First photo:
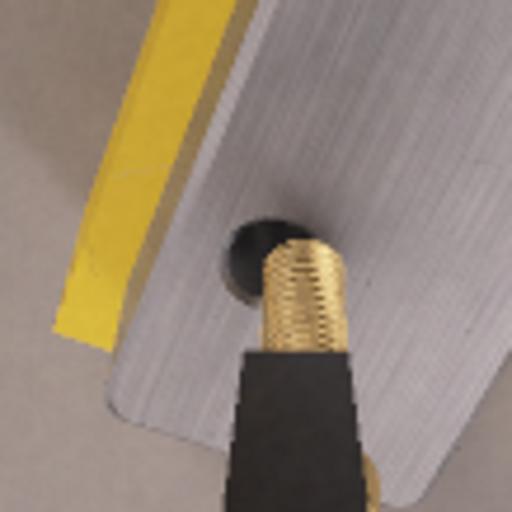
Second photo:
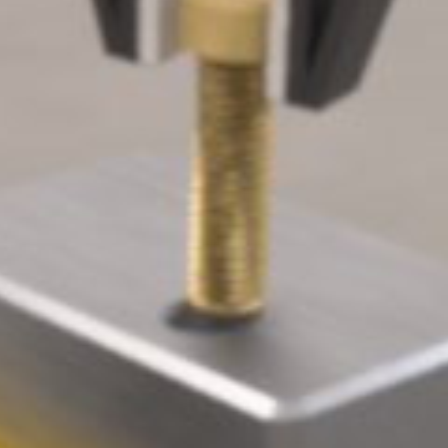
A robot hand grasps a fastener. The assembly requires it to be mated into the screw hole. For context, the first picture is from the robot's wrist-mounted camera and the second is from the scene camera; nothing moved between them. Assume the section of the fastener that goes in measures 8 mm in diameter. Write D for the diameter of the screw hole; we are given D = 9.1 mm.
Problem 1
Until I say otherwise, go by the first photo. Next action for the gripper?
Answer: Tilt the fastener's back end 7° towards the camera, pivoting on its tip. Move the fastener 2.9 mm left. Then guide it straight in.
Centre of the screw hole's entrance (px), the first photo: [273, 265]
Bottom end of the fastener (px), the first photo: [303, 270]
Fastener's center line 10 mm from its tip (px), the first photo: [304, 338]
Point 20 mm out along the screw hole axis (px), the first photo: [267, 386]
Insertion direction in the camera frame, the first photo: [0.01, -0.63, 0.78]
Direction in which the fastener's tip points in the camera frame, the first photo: [0.00, -0.72, 0.69]
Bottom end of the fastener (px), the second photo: [226, 298]
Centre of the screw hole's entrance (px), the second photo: [211, 313]
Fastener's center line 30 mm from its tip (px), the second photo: [237, 24]
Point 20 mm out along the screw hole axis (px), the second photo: [194, 129]
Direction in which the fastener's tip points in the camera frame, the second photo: [-0.12, 0.87, 0.48]
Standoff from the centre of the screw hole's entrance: 0.6 mm
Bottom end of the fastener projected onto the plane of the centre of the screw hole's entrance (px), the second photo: [227, 303]
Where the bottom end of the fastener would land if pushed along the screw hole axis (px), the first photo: [303, 266]

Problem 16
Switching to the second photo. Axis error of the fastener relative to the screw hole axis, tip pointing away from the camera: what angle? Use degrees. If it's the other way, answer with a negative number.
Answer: +3

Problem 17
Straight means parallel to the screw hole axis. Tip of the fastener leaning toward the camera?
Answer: No

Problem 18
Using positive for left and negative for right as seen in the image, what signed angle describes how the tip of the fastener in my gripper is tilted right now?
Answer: 7°
